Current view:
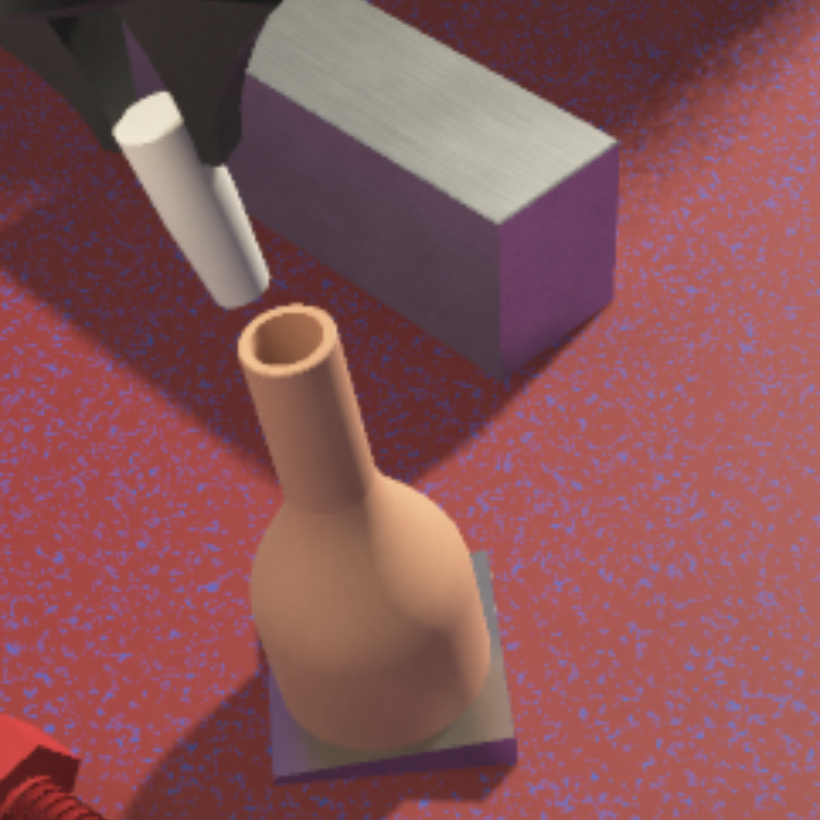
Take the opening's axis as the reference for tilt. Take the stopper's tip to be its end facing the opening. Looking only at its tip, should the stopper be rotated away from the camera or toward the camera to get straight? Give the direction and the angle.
Away from the camera, 6°

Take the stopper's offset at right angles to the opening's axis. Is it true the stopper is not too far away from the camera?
Yes

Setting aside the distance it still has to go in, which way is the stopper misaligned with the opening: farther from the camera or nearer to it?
Nearer

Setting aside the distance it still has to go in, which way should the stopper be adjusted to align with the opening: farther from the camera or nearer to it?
Farther

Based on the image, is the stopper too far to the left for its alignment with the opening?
Yes

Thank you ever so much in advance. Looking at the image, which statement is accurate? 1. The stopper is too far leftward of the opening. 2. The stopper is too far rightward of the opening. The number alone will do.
1

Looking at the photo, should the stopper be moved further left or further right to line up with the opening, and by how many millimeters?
Further right, 5.1 mm

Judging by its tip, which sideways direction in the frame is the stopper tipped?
Right

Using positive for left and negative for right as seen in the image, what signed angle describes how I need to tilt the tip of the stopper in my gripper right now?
8°
